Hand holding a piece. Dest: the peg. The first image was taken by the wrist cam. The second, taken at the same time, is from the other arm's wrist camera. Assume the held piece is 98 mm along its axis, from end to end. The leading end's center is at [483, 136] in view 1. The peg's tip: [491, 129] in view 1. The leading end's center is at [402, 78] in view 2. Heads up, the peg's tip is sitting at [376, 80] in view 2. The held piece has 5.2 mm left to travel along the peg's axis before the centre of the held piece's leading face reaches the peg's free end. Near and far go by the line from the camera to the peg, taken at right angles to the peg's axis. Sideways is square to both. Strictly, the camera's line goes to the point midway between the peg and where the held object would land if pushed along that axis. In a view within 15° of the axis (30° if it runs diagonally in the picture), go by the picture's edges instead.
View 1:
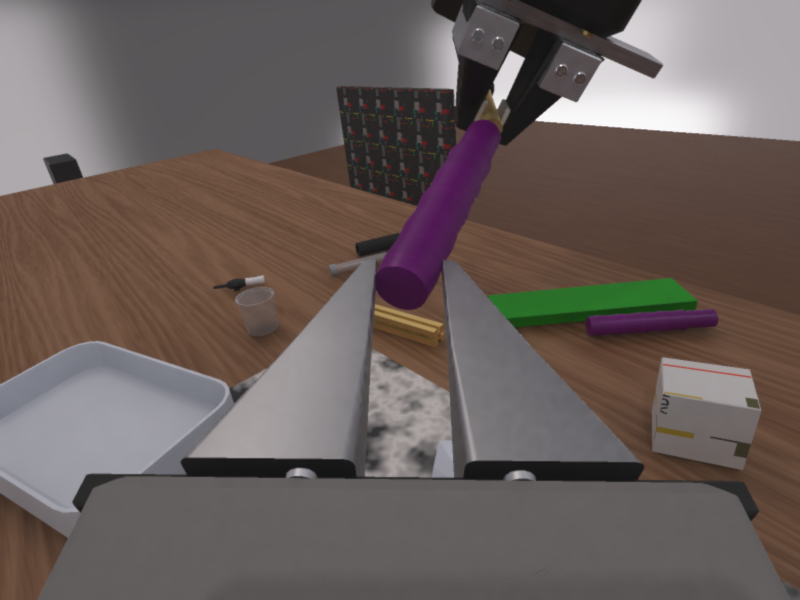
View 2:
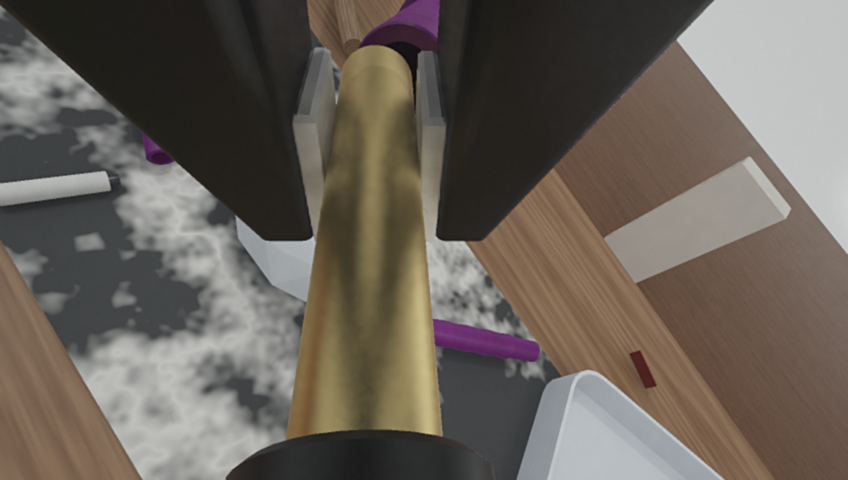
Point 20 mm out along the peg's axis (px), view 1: [498, 150]
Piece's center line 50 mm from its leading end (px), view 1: [449, 199]
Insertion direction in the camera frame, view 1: [0.02, -0.66, 0.75]
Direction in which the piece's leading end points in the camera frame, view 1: [0.35, -0.64, 0.68]
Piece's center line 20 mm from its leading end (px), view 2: [434, 43]
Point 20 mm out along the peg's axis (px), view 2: [378, 20]
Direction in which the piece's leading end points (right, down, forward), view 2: [-0.24, 0.59, -0.77]
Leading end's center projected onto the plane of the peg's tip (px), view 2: [403, 97]
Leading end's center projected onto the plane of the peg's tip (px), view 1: [482, 131]
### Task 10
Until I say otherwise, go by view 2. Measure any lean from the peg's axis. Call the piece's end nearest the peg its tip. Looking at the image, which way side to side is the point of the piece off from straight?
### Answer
Left
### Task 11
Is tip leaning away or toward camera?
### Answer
toward
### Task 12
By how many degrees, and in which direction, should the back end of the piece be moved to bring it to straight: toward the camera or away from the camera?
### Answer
8.7°, toward the camera
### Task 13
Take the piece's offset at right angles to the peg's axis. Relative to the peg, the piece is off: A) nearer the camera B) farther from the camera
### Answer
B
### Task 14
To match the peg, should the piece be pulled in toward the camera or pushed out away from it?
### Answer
Pulled in
